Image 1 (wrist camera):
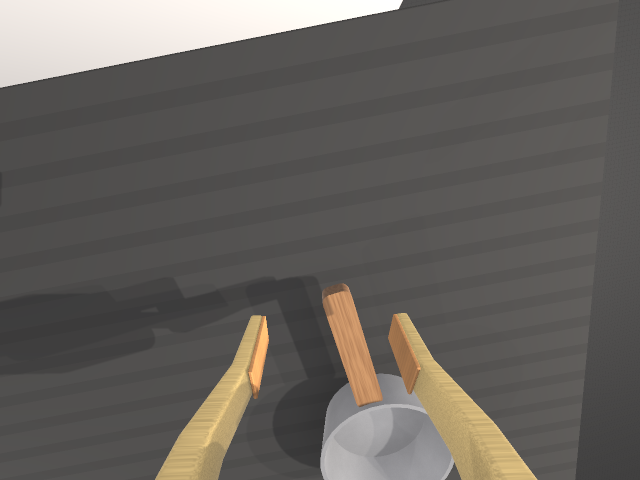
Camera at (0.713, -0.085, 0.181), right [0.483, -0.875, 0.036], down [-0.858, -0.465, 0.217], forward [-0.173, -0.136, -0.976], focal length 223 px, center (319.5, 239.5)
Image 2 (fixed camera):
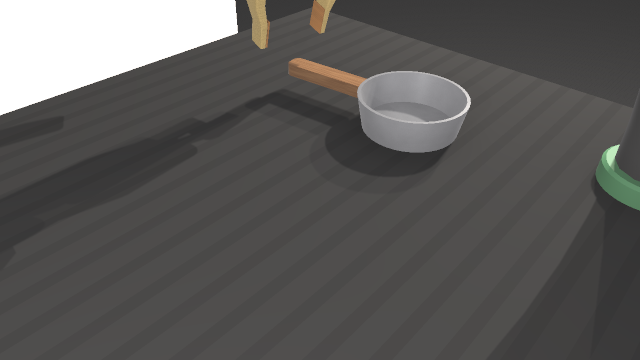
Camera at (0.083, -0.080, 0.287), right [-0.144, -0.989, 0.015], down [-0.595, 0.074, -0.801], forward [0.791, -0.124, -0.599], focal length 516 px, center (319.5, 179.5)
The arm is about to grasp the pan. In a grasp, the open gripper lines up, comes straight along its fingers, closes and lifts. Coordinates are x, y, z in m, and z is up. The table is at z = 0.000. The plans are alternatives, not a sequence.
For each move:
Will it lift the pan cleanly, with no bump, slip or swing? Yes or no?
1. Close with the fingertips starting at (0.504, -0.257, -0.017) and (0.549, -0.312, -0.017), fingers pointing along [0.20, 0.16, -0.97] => No
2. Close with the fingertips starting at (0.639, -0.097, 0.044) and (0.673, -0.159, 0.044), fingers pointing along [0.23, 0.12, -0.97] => No
